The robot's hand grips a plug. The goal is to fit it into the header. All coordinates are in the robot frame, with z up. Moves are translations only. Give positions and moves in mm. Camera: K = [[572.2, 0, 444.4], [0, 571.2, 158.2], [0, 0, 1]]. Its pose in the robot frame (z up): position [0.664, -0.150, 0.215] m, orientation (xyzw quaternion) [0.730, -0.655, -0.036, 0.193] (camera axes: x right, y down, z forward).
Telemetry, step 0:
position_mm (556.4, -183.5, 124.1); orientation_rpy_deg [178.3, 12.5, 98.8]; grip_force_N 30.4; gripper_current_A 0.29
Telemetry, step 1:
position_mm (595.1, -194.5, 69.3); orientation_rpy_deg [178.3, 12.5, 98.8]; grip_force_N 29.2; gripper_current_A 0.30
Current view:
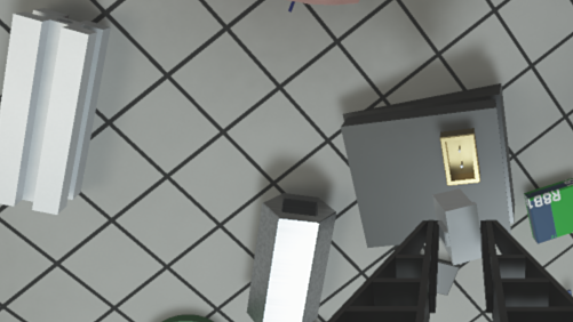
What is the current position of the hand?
(595.1, -194.5, 69.3)
